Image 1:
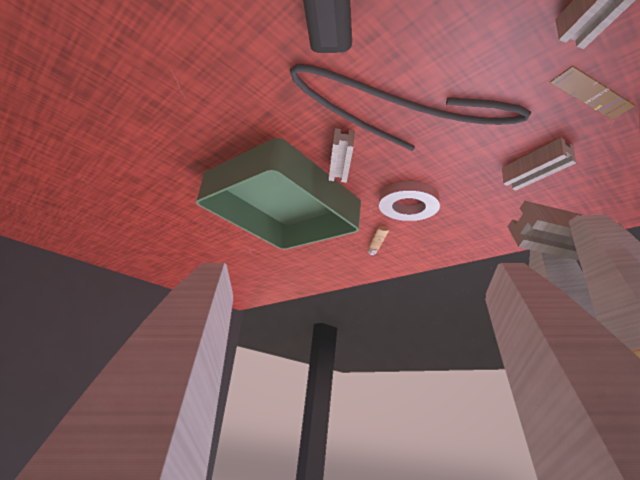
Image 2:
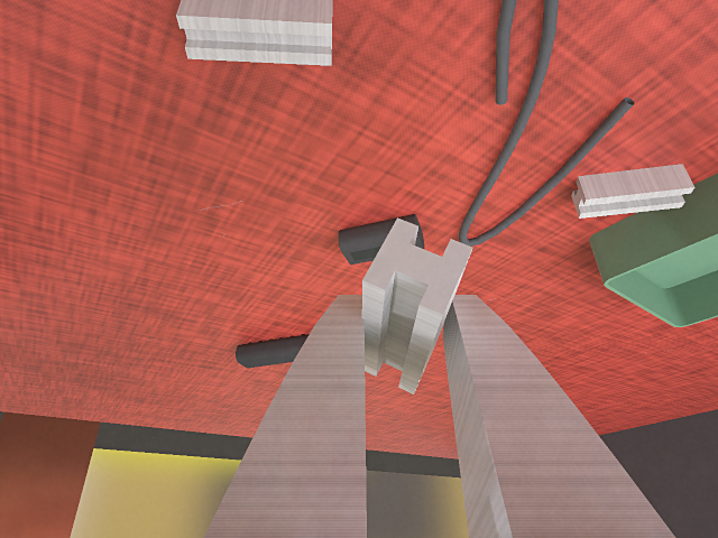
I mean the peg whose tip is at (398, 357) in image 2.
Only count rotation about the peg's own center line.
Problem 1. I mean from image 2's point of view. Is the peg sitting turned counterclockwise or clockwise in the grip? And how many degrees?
clockwise, 26.3 deg

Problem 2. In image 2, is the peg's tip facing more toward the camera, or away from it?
away
